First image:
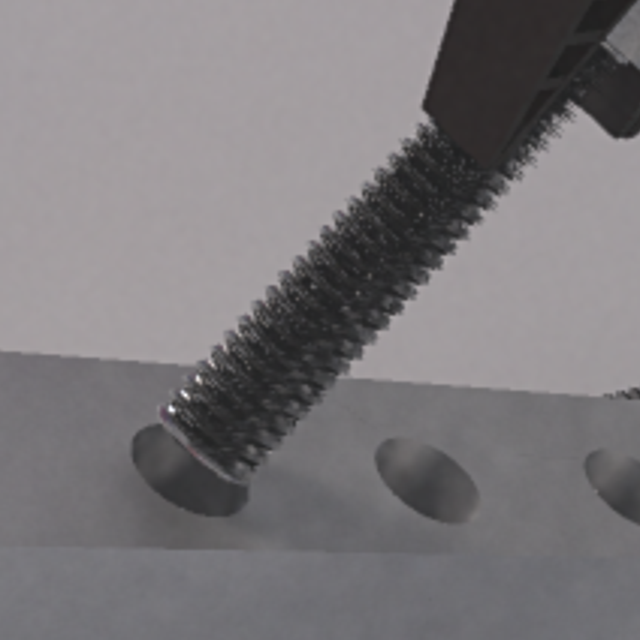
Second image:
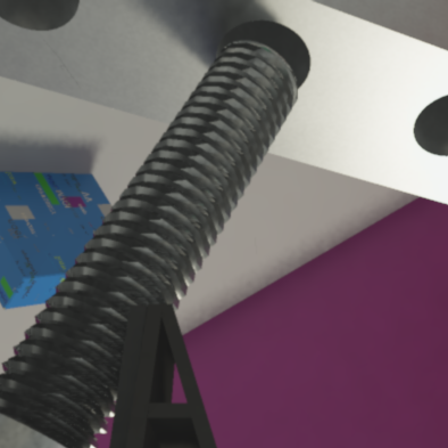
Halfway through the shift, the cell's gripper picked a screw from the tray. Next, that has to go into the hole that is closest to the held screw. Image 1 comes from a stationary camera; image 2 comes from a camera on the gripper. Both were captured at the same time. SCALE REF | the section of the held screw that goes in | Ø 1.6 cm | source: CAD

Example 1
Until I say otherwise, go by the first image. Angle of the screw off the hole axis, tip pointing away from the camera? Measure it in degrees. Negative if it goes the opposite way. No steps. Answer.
-20

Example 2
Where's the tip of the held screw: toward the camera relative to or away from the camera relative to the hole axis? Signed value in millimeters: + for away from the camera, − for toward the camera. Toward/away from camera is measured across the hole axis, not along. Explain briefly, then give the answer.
The first image: tip at [201, 447], hole at [190, 469]
The second image: tip at [258, 78], hole at [263, 62]
Let g be the gap along the axis, d the offset away from the first image's camera, and s the offset to the right in the first image
s ≈ -0.5 mm
In the first image it looks 3.0 mm out along the axis: 0.84 g + 0.55 d = 3.0
In the second image it looks -0.8 mm across the axis (right is positive): -0.89 d - 0.46 s = -0.8
Solving: g = 2.8 mm, d = 1.2 mm
Answer: 1.2

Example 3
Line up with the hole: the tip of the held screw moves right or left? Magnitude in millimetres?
0.5 mm right

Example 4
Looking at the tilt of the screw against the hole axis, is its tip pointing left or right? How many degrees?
9 degrees left

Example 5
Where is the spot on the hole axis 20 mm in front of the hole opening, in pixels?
[267, 355]

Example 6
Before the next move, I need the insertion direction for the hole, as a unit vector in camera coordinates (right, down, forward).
[-0.55, 0.79, 0.28]

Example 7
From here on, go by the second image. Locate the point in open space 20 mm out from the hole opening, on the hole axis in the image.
[261, 144]

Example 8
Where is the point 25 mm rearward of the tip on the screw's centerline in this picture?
[196, 176]

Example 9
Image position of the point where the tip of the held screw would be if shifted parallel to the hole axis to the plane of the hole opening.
[258, 67]

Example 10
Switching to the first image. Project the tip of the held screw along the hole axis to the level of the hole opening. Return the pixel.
[190, 463]

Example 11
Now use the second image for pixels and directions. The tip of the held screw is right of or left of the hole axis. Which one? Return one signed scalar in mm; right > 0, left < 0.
-0.8

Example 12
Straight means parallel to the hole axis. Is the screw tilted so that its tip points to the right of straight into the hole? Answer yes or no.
yes

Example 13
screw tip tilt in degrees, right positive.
22
